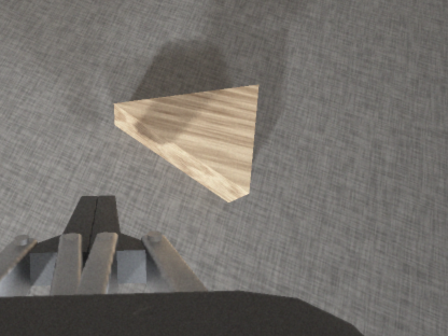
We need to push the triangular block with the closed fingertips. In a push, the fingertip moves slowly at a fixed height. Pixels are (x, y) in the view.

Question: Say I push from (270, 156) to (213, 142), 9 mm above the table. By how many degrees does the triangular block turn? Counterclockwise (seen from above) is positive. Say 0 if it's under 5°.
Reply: 0
